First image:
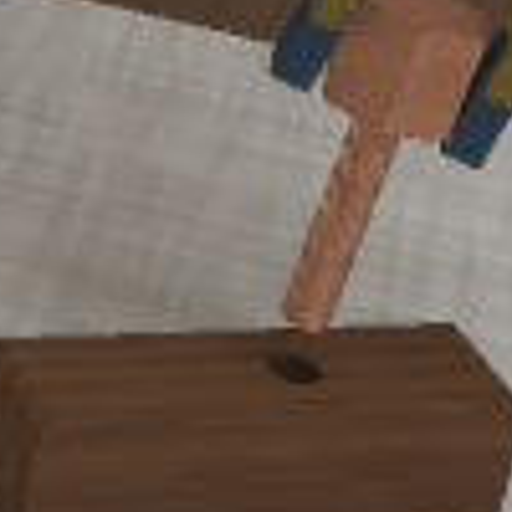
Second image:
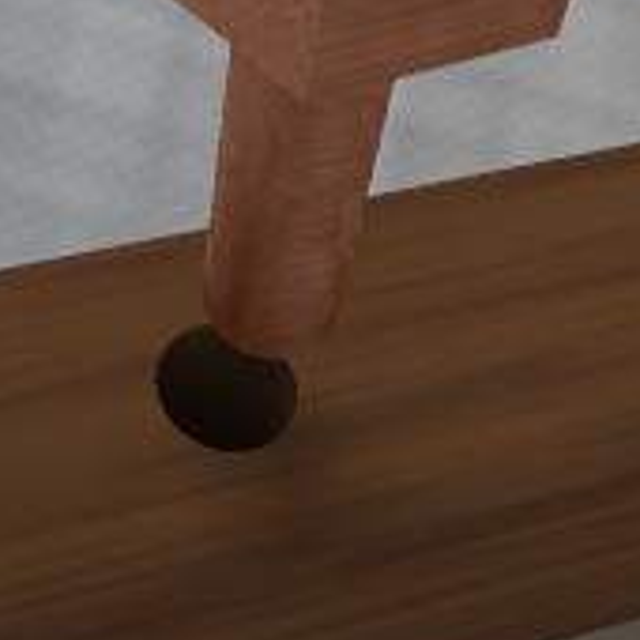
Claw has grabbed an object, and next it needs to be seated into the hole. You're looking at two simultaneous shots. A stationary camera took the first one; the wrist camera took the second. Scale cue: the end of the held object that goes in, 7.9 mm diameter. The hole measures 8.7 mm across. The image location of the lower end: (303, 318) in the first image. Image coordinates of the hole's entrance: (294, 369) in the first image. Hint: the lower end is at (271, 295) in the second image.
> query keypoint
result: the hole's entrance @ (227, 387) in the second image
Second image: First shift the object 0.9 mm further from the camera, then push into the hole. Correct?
No. That move goes the wrong way. Swing the object's top 6° to the right and 6° further from the camera, pivoting on its lower end. Move the object 0.9 mm nearer to the camera. Then push it straight in.
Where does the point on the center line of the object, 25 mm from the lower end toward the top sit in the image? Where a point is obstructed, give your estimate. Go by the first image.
(356, 180)
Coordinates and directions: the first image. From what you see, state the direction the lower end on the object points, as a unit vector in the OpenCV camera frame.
[-0.26, 0.90, 0.35]
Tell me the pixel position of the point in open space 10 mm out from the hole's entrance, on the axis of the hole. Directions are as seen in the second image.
(261, 302)
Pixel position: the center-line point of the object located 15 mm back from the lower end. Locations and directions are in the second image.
(296, 157)
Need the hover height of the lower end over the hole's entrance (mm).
9.7
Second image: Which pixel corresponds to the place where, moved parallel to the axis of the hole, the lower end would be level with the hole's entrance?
(238, 378)
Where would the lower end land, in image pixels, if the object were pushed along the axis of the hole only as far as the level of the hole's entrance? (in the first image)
(290, 371)
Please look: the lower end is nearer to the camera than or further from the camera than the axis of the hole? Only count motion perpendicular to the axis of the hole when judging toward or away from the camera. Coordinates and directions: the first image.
nearer
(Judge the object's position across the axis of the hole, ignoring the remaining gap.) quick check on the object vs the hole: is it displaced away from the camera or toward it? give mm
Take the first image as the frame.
toward the camera, 0.8 mm
